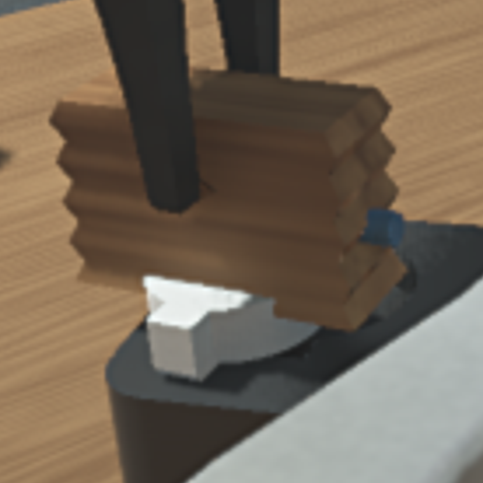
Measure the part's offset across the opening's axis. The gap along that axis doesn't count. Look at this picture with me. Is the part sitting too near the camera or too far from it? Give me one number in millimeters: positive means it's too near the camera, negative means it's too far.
+6 mm
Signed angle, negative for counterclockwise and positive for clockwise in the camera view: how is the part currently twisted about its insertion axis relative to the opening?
8°
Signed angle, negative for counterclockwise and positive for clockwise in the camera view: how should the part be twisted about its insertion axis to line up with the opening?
-8°
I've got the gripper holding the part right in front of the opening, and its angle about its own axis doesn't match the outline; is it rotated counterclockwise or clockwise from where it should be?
It's rotated 8° clockwise from where it should be.
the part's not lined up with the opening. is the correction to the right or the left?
to the right
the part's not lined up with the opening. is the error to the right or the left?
to the left
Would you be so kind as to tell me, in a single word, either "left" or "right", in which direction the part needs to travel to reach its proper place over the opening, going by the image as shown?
right
